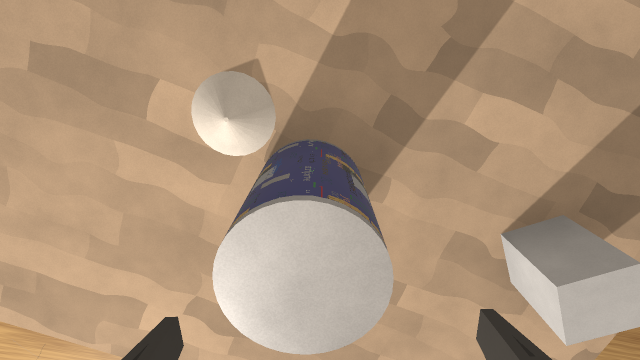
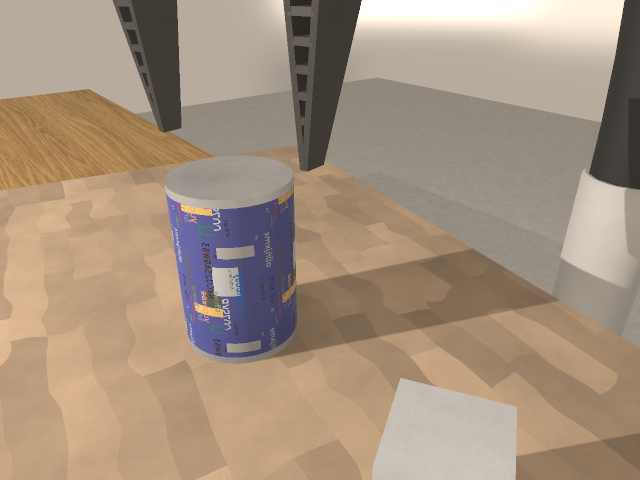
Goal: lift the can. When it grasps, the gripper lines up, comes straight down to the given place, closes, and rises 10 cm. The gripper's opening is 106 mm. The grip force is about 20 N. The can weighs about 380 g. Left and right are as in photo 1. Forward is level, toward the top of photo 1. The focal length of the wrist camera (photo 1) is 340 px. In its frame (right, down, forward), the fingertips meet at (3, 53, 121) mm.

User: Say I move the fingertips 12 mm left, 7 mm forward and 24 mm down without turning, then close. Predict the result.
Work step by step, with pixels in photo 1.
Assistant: Open fingertips: (172, 275) and (425, 269)
Their height above the table: 106 mm
Way in: clear.
The fingers overlap it by 4 mm from their tips.
Width at the pads: 73 mm
Once gripped, the pads press on it head-on.
Weight: about 380 g
Center of mass: (307, 224), 3 mm horizontally from the middle of where it's gripped
The pads can hold that.
Answer: It's held firmly, and lifts cleanly.
